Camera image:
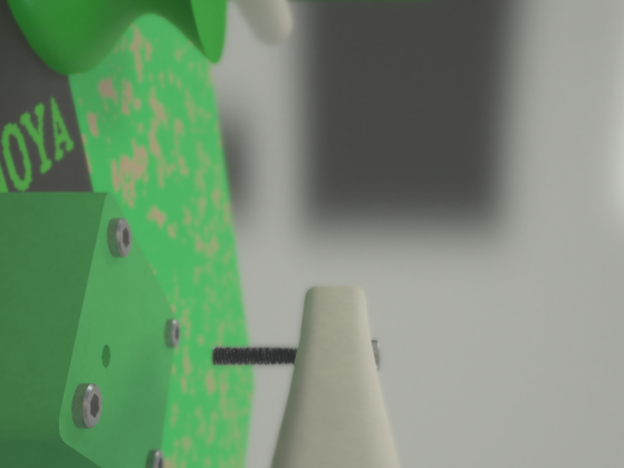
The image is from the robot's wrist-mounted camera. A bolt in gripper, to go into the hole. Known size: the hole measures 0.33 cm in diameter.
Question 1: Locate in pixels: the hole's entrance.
[106, 356]
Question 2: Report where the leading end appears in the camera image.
[213, 355]
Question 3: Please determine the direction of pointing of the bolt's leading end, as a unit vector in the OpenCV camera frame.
[-1.00, 0.00, 0.00]
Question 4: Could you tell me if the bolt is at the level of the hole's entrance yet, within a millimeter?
no
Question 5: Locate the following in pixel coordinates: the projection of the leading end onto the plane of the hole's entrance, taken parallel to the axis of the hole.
[106, 355]
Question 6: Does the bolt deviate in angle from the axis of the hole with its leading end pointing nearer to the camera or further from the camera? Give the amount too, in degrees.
0.0 degrees
